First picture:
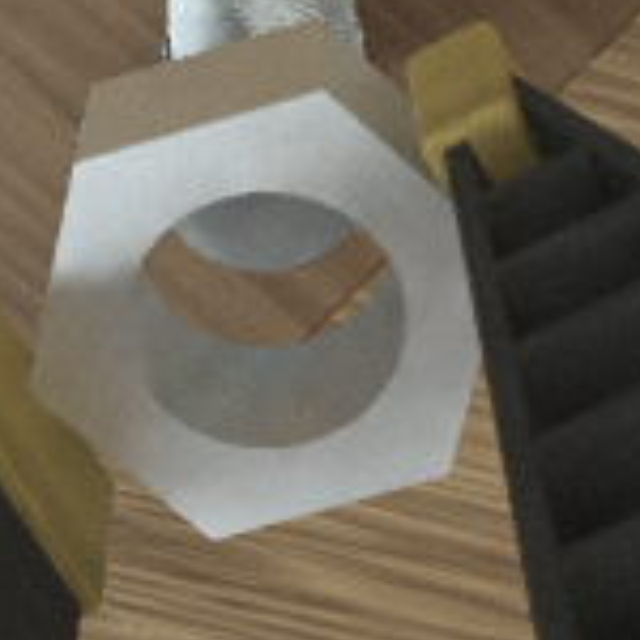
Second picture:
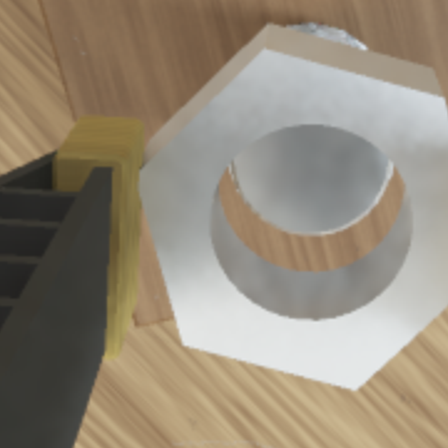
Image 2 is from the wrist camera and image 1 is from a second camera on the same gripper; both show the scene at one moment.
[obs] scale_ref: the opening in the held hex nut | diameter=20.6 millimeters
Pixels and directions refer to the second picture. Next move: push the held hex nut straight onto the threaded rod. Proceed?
Yes. It's lined up and straight, so guide it straight on.
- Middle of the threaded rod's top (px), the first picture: (264, 173)
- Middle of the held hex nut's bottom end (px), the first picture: (265, 230)
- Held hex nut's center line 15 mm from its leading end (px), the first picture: (266, 311)
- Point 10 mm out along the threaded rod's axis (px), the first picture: (265, 219)
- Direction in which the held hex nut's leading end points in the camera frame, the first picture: [0.00, -0.32, 0.95]
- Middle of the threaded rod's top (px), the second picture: (311, 158)
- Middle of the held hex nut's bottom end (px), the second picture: (311, 183)
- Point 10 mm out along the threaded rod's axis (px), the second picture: (311, 179)
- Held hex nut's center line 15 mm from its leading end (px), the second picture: (311, 218)
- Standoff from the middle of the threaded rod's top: 12.0 mm
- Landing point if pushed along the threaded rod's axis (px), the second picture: (311, 158)
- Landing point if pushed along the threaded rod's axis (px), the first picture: (264, 174)
